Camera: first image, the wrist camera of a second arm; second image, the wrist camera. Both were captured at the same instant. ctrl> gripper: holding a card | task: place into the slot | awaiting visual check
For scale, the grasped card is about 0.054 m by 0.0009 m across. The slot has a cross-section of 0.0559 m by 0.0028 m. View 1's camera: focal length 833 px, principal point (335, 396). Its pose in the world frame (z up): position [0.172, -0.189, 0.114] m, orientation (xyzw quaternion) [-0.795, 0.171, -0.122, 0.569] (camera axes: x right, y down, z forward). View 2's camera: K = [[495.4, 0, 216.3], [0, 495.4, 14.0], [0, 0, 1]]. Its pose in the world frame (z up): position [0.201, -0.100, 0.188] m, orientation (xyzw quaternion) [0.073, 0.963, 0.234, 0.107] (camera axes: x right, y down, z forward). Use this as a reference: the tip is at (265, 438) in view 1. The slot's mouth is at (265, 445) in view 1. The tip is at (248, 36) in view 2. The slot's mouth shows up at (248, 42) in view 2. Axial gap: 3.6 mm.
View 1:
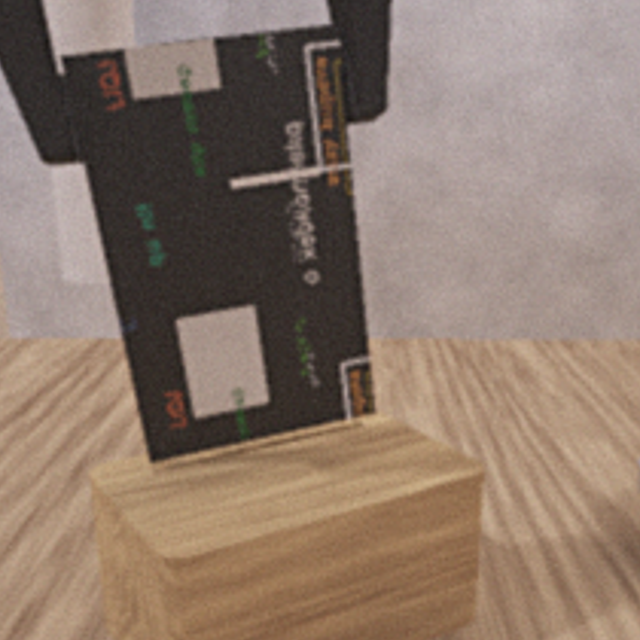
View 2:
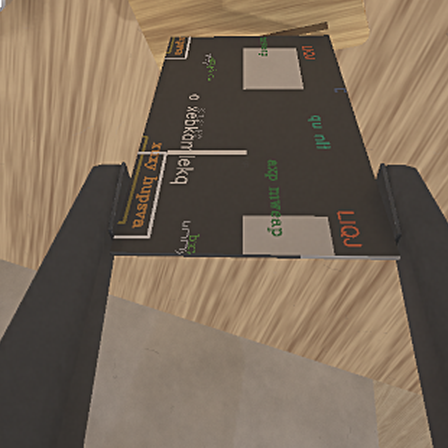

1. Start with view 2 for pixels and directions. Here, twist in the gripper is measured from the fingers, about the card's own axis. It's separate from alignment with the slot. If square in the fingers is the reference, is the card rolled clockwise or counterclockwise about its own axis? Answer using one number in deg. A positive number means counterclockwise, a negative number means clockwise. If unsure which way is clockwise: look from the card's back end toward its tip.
0.0
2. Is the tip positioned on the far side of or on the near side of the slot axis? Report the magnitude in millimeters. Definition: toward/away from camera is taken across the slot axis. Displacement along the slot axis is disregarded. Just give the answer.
near side, 4.3 mm
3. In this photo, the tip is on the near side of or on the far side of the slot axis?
near side
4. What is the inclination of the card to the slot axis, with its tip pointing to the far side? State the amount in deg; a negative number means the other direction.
3.6
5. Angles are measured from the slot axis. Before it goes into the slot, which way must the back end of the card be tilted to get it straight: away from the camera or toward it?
The back end must be tilted 3.6° away from the camera.
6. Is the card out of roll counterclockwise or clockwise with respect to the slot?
clockwise
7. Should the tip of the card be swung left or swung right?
It should be swung right.
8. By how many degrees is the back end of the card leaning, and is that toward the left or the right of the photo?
6.5°, toward the right.
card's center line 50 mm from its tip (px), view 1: (232, 224)
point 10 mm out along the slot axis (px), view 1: (264, 405)
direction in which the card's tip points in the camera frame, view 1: [0.11, 0.92, 0.38]
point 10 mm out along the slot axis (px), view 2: (244, 57)
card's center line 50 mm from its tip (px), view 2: (250, 131)
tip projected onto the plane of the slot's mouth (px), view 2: (250, 31)
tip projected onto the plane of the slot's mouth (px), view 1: (266, 452)
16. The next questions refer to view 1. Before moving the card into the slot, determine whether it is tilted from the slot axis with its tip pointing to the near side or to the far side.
far side
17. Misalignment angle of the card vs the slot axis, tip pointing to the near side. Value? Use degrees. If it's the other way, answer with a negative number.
-3.4
